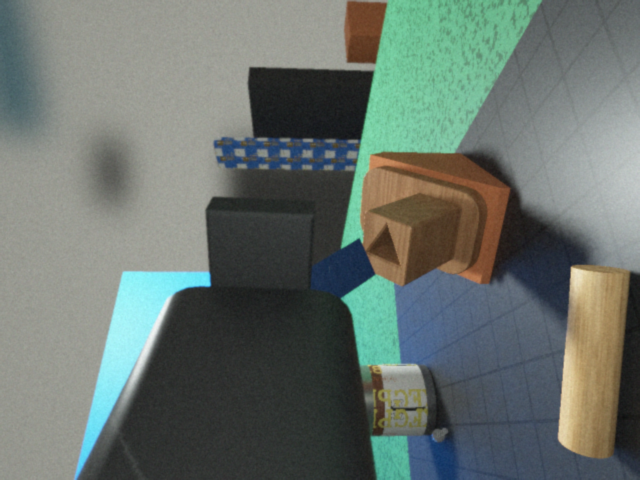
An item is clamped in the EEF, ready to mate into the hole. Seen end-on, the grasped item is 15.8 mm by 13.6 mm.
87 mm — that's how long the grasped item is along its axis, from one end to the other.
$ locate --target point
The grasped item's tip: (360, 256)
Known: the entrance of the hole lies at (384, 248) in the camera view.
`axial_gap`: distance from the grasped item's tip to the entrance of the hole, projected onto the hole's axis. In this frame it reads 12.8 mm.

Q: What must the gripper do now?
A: Swing the item's rear end 7° toward the top of the picture and 11° toward the viewer, pivoting on its tip. Roll it 2° anticlockwise, as seen from its rear end. Shift the item 1 mm toward the bottom of the picture and 1 mm toward the viewer. Then push it straight in.

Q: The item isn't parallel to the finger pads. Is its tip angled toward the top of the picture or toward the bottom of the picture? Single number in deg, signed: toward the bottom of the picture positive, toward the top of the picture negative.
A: -12
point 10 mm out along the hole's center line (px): (367, 255)
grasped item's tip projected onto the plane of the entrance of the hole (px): (381, 247)
